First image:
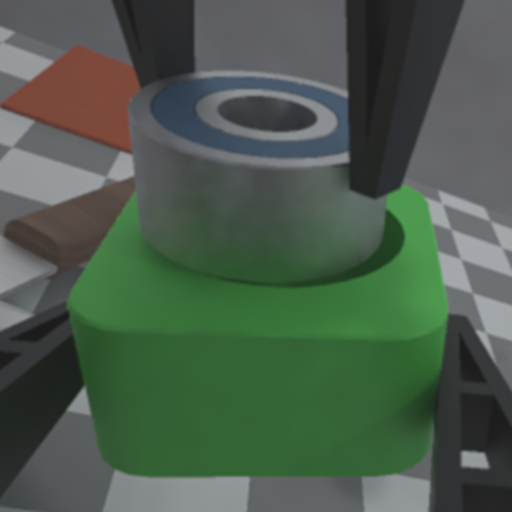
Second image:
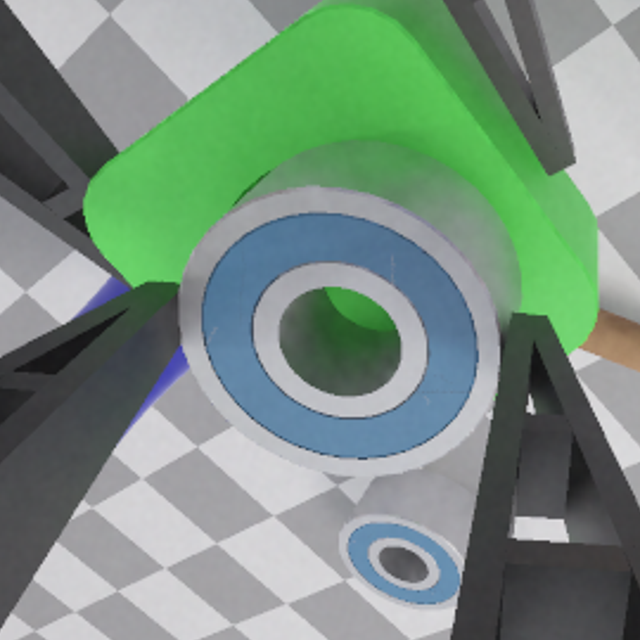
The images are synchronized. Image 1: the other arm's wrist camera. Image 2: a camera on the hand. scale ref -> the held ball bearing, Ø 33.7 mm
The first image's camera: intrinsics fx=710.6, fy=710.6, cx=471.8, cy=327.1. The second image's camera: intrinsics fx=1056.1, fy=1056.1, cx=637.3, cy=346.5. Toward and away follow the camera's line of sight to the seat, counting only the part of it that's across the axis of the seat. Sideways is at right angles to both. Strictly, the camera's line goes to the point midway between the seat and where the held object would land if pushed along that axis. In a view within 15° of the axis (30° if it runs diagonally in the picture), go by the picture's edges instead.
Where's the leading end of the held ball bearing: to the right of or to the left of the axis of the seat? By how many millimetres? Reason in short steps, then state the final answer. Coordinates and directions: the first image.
Leading end at [266, 218], seat at [287, 227]
Gap along the axis ≈ 1.4 mm
Pushed straight in, it lands at [266, 227]
Its miss has a component of 21.1 px left
Scale that way ≈ 7.1 px/mm
Offset = 21.1 / 7.1 = 3.0 mm
=> left, 3.0 mm
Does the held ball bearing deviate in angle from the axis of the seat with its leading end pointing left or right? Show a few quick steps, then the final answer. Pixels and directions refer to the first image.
Leading end at [266, 218]
10 mm back along its center line: [267, 153]
If it were straight, that would be at [264, 152]
The difference has a component of 3.2 px right
At about 7.63 px/mm, that's 3.2 / 7.63 = 0.4 mm
Its rear end leans asin(0.4 / 10) = 2° that way, so its leading end points left
=> left
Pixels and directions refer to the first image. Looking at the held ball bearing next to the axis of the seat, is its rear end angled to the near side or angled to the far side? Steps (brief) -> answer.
If it were straight, the held ball bearing would be seen about 64° from end-on
It's seen about 62° from end-on
Its rear end leans 64 - 62 = 2° to the near side, so its leading end points to the far side
=> near side
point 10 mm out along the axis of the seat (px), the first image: [287, 162]
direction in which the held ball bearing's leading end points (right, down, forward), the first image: [-0.18, 0.80, 0.57]
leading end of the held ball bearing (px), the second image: [378, 281]
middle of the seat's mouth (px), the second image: [362, 291]
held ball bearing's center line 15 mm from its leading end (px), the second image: [342, 340]
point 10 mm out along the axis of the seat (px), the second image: [344, 330]
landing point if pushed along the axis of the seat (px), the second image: [380, 276]
